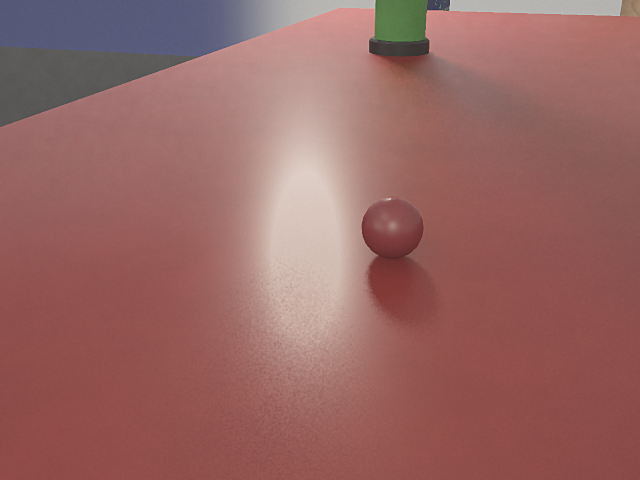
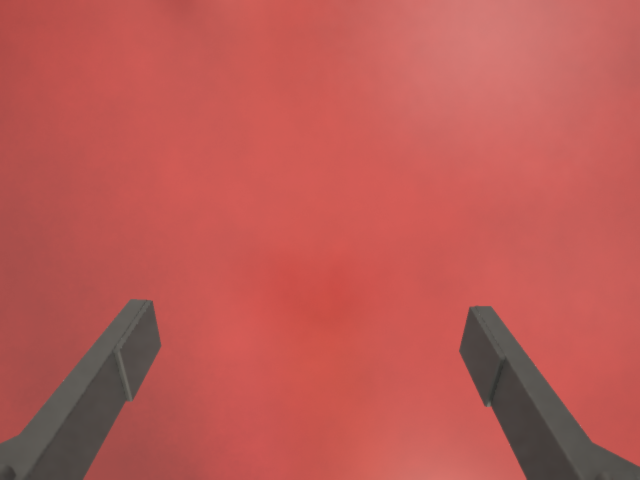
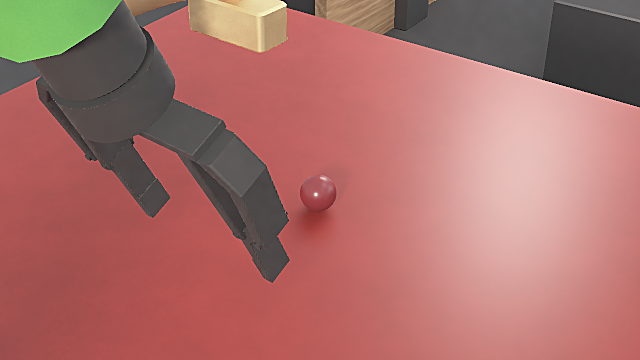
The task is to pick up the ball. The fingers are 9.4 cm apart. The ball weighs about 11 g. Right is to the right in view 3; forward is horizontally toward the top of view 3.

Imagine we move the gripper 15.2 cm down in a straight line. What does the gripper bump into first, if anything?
The table
